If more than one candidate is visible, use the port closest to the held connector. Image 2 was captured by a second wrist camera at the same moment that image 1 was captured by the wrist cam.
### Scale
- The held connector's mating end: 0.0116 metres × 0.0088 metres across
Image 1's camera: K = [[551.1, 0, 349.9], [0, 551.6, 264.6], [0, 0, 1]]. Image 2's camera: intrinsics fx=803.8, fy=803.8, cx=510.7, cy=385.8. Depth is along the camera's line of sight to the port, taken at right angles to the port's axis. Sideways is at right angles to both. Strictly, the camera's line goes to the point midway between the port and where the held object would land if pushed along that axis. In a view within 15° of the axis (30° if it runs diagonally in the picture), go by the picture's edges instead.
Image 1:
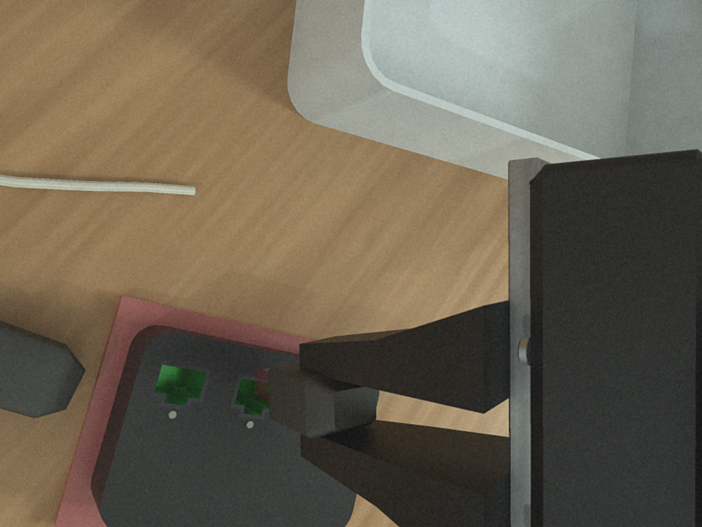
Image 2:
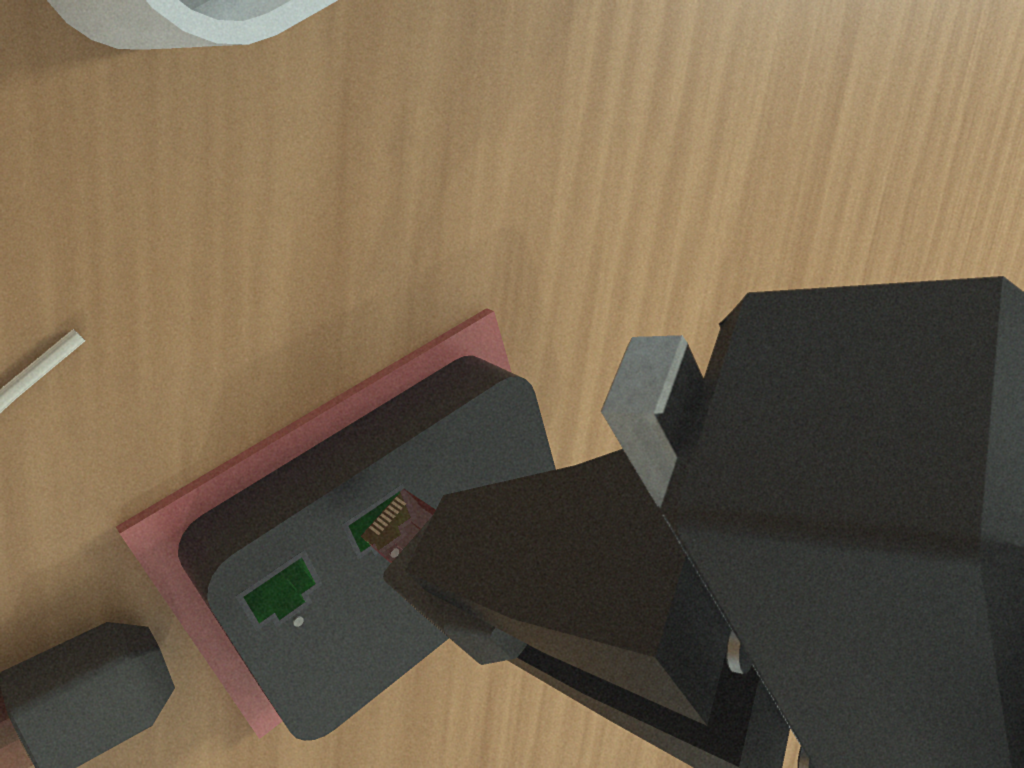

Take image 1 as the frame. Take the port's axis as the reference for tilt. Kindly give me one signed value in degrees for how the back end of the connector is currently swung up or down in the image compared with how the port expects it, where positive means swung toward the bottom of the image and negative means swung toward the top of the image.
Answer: -3°

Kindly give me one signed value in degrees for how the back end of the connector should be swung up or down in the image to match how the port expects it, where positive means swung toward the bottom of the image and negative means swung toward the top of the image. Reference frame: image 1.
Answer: +3°

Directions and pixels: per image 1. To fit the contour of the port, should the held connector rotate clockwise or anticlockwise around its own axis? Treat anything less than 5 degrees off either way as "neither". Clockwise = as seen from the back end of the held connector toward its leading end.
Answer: Clockwise

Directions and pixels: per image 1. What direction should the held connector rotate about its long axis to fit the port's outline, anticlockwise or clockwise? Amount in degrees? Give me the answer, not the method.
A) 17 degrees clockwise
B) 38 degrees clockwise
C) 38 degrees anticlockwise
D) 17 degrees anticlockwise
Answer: A
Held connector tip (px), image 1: (273, 379)
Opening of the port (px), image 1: (257, 394)
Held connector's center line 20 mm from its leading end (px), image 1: (310, 391)
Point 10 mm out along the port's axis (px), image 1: (271, 402)
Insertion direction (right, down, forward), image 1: [-0.53, -0.02, 0.85]
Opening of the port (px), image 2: (380, 521)
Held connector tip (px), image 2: (391, 521)
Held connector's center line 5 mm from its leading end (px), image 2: (405, 531)
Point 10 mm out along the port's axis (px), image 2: (406, 543)
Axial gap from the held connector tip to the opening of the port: 0.95 cm
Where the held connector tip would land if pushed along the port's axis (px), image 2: (367, 501)
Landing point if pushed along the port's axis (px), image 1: (260, 373)
